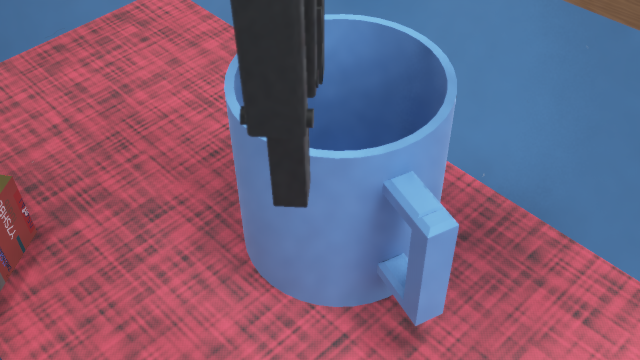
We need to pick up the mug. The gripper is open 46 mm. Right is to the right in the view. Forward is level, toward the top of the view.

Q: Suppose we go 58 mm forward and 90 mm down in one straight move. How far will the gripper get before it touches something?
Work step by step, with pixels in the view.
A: Path of the gripper's tip: (301, 129) to (310, 191)
Height above the table: 95 mm to 5 mm
After 42 mm, a finger hits the mug at (311, 155).
Answer: About 42 mm
